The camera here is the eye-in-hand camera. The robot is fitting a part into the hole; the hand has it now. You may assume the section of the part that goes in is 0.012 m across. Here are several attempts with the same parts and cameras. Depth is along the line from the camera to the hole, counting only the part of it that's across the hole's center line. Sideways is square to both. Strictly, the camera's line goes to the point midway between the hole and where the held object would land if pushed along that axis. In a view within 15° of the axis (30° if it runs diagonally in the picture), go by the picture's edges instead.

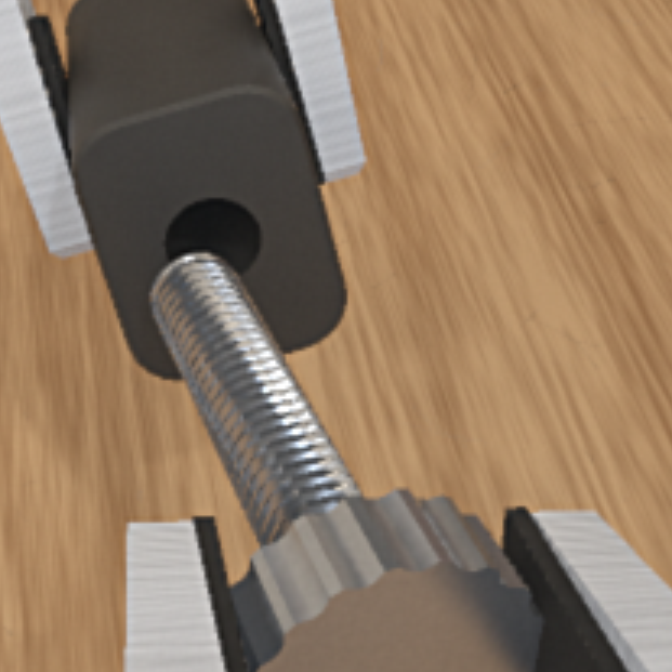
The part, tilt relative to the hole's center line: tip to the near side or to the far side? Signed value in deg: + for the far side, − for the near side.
-6
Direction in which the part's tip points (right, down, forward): [-0.24, -0.42, 0.87]

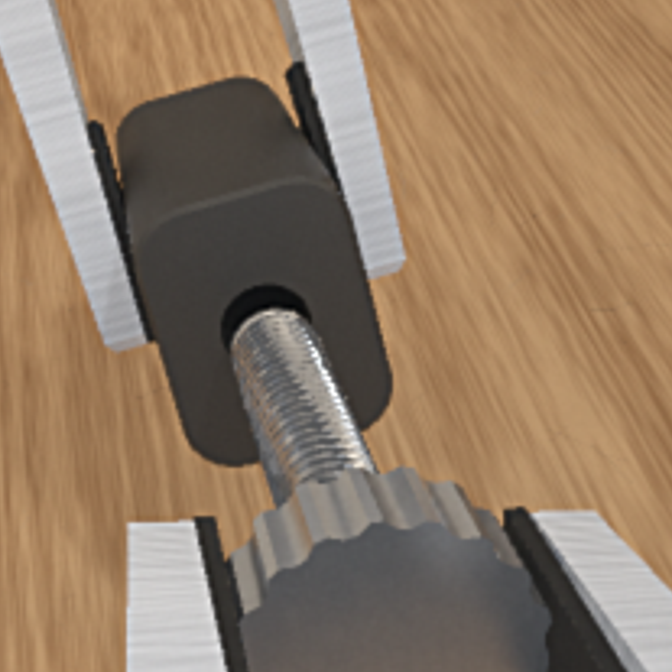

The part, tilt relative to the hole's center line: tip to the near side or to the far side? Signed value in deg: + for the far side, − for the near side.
0
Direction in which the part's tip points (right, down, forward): [-0.06, -0.25, 0.97]

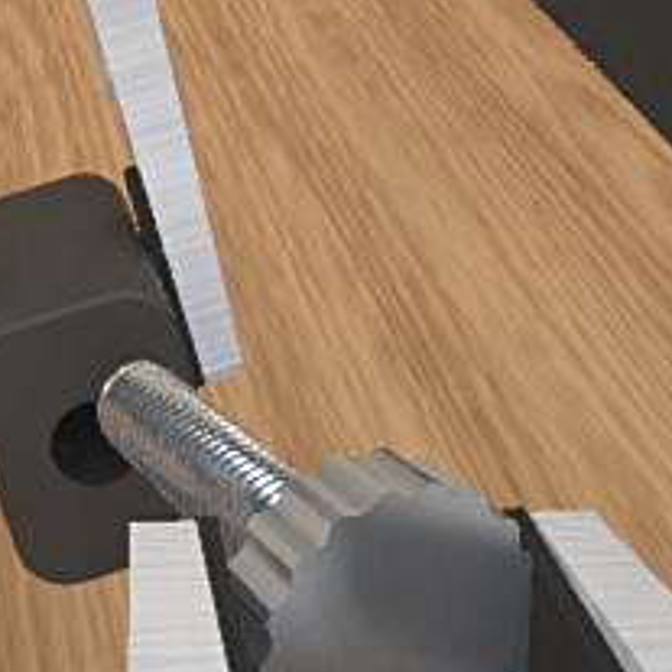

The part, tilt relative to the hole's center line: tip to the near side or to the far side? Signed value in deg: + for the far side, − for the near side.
+2
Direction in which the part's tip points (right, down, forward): [-0.36, -0.12, 0.92]

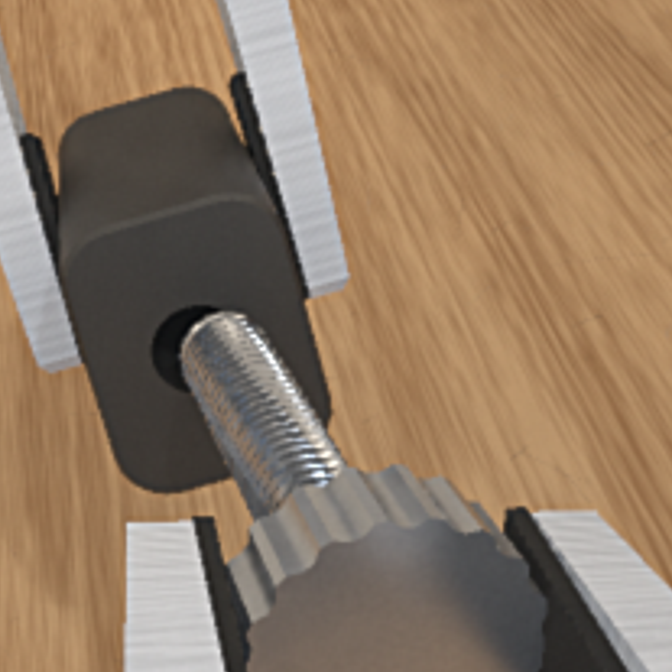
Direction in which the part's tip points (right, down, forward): [-0.18, -0.25, 0.95]

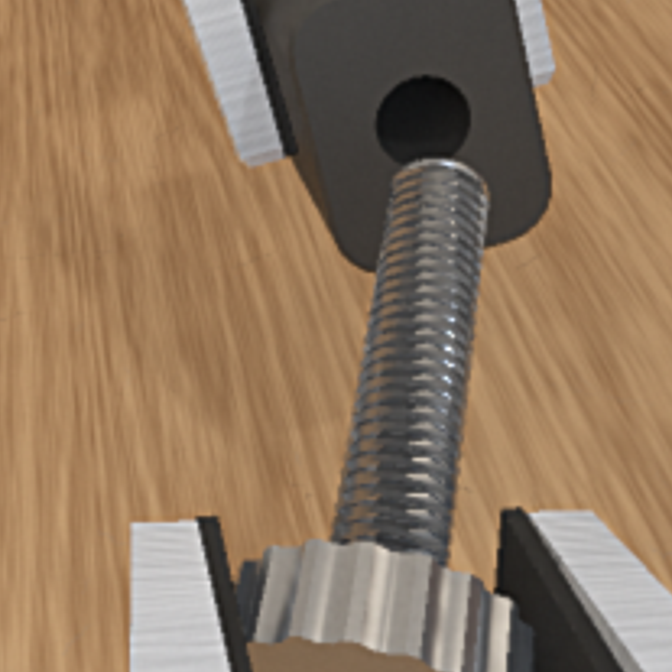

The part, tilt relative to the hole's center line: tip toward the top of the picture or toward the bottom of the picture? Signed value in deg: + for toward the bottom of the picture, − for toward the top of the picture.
-29
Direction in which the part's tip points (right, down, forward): [0.25, -0.69, 0.68]

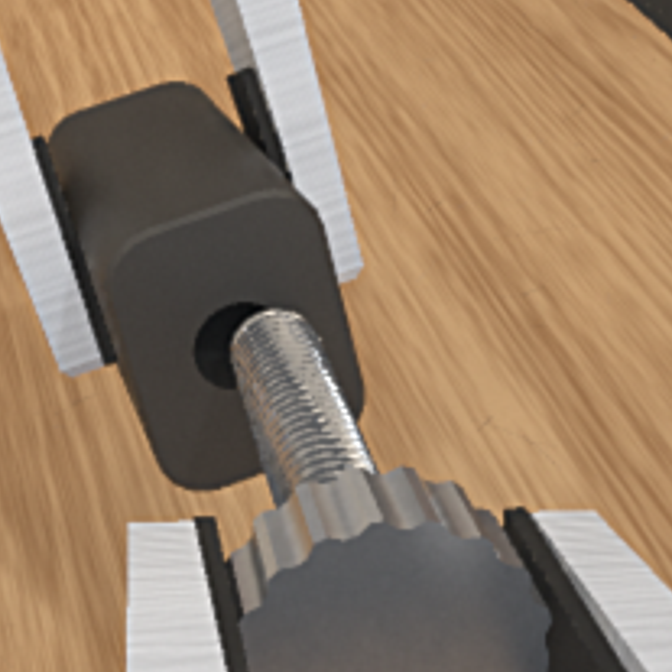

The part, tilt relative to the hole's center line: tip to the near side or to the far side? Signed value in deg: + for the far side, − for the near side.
+5
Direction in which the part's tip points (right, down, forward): [-0.06, -0.25, 0.97]

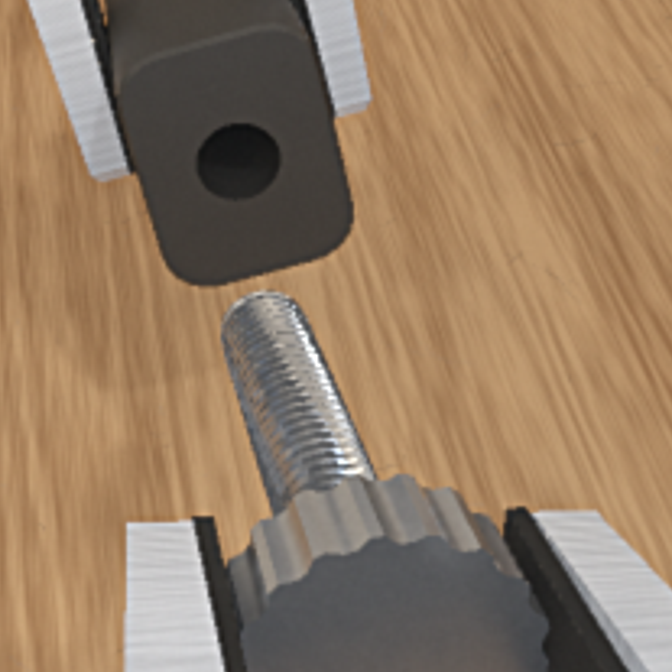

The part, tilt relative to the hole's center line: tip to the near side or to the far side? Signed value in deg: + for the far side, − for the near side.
+4
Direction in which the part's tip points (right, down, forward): [-0.09, -0.31, 0.95]

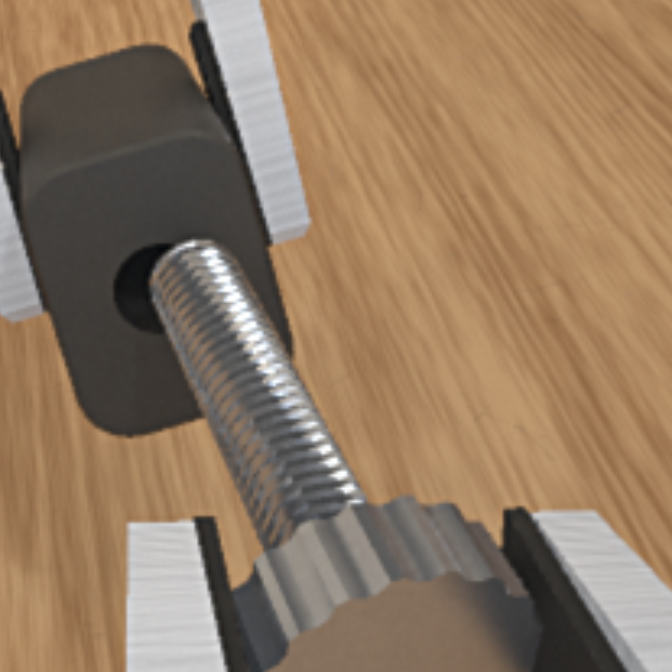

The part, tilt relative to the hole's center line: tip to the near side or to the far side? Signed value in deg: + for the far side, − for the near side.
-16
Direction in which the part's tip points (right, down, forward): [-0.25, -0.46, 0.85]
